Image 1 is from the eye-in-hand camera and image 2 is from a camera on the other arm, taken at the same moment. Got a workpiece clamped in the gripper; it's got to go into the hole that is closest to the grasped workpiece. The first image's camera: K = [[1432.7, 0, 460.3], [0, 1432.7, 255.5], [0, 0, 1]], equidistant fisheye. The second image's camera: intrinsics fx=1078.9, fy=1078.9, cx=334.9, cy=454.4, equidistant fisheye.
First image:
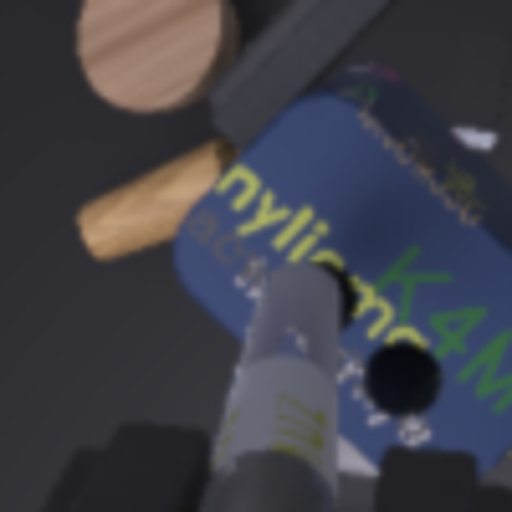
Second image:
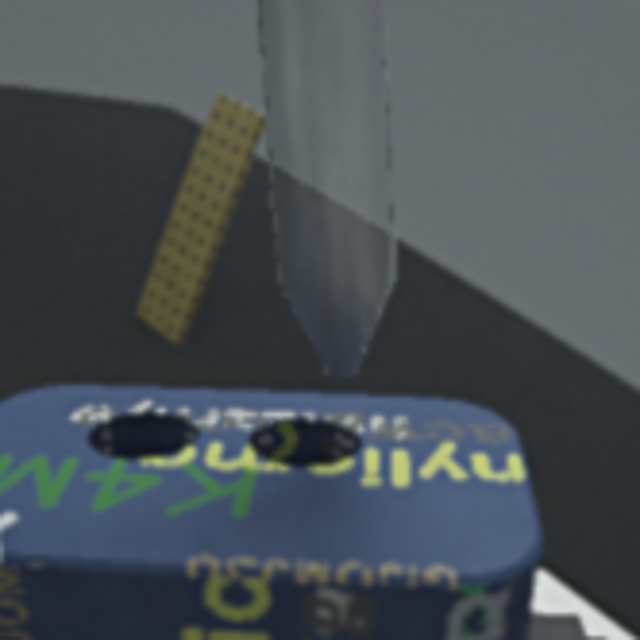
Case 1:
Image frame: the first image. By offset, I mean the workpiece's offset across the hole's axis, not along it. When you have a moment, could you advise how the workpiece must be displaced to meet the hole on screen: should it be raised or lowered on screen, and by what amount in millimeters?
Lowered, 3.3 mm
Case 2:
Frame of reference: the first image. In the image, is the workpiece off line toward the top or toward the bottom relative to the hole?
Toward the top
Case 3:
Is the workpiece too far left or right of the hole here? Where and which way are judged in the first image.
left
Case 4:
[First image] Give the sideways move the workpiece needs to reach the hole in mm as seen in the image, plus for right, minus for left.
+1.0 mm
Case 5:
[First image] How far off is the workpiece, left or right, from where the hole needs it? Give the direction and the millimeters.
1.0 mm left
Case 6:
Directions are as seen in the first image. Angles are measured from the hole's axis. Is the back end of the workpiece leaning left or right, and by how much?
Right, 5.6°
